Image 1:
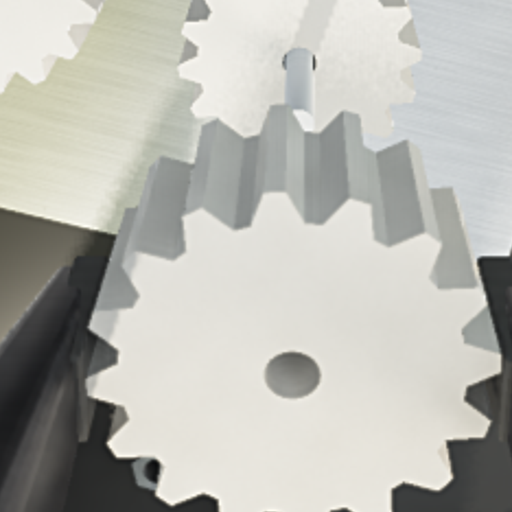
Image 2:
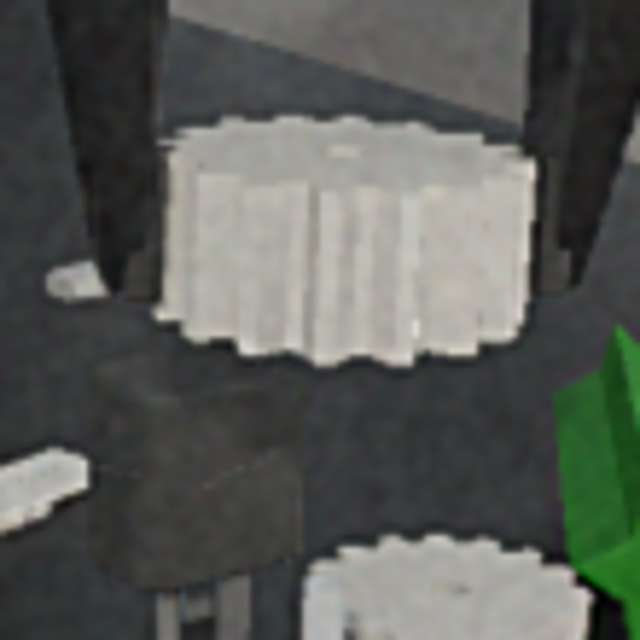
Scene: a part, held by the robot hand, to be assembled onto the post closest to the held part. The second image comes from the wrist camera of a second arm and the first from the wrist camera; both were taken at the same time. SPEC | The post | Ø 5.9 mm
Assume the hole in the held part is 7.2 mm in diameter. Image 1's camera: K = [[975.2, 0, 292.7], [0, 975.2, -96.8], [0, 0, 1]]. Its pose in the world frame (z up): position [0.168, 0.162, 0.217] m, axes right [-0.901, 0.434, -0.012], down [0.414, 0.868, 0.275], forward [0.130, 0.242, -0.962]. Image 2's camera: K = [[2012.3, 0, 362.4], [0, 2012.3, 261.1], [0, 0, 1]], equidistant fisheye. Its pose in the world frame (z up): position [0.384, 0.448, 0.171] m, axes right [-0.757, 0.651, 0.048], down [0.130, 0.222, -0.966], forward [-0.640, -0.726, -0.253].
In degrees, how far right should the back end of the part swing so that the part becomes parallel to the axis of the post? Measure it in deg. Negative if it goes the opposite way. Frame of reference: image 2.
0
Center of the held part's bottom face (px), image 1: (294, 264)
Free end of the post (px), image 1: (298, 124)
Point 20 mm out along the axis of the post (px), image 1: (297, 182)
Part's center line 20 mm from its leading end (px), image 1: (292, 362)
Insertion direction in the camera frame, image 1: [0.01, -0.27, 0.96]
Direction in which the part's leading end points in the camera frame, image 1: [0.01, -0.27, 0.96]
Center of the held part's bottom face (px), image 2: (336, 307)
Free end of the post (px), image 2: (326, 582)
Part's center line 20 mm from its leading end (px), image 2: (343, 167)
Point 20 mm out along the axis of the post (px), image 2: (332, 454)
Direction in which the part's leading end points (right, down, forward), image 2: [-0.05, 0.97, 0.25]
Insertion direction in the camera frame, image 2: [-0.05, 0.97, 0.25]
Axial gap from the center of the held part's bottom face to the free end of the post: 41.9 mm
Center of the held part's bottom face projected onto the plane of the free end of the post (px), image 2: (324, 582)
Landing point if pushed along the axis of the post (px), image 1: (296, 124)
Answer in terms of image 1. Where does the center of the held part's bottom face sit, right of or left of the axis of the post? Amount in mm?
Left, 0.3 mm
